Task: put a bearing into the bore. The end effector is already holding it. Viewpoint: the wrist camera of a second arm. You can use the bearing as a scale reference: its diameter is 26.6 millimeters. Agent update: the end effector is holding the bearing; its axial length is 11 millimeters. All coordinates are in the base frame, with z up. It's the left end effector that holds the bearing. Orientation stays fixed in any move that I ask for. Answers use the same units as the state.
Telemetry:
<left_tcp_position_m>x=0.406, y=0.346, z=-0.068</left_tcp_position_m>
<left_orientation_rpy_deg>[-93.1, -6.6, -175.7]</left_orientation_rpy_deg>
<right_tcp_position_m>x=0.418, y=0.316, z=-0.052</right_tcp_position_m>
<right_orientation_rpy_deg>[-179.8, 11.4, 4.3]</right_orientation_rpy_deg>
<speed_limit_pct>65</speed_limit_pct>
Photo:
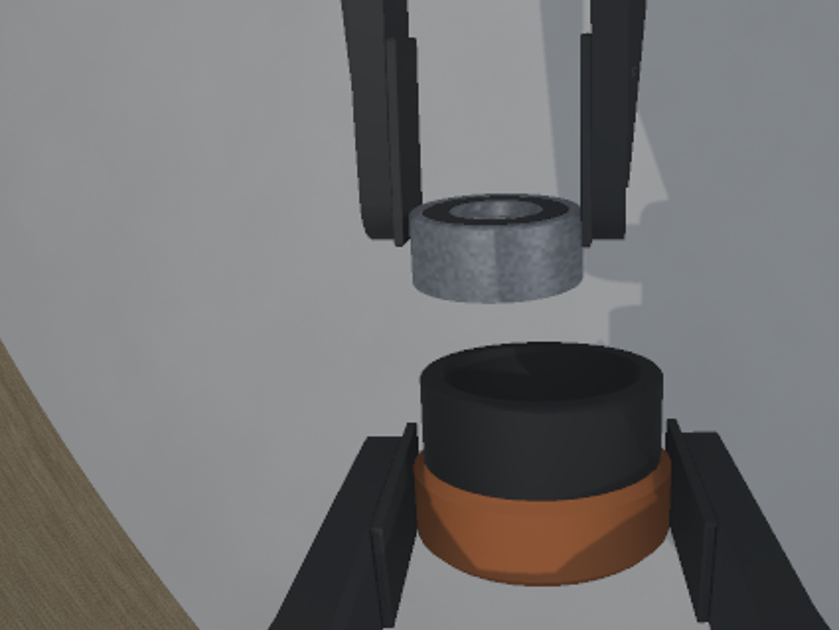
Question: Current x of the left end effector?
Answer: 0.406 m
